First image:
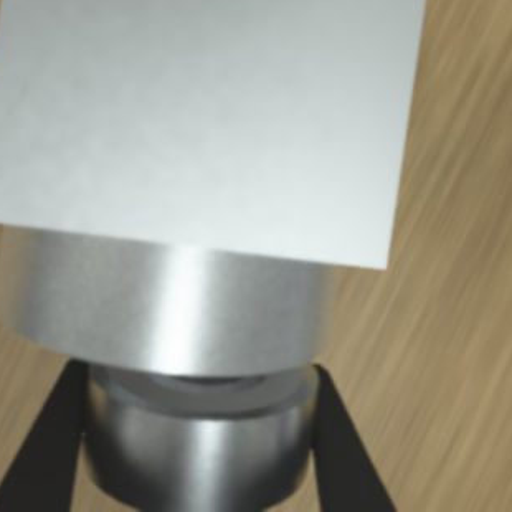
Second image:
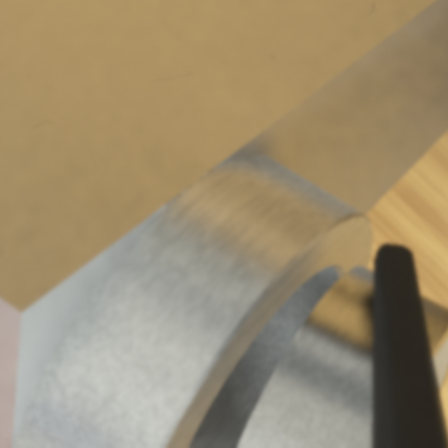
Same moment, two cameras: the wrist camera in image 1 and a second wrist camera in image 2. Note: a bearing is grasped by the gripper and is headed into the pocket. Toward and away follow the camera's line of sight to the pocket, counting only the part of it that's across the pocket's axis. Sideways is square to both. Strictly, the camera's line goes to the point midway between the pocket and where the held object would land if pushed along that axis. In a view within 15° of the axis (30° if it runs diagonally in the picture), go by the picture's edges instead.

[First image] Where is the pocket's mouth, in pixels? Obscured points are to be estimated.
(165, 316)
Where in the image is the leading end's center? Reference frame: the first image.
(205, 366)
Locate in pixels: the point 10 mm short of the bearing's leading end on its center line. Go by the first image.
(198, 433)
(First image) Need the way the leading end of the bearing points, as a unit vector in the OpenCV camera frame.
[0.10, -0.99, -0.07]
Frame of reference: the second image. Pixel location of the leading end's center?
(299, 399)
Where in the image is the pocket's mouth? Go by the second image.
(264, 390)
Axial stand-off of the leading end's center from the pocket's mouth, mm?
5.7 mm
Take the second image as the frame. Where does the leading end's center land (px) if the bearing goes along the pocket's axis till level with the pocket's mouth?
(258, 372)
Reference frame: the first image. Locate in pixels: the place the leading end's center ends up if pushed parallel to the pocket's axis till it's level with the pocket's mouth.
(211, 327)
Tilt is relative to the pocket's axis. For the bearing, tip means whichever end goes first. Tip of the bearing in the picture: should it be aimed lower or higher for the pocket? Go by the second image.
higher
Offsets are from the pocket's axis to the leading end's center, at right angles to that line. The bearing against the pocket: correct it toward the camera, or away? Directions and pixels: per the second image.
away
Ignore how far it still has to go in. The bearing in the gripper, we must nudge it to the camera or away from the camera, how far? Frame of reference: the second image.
Away from the camera, 7.1 mm.
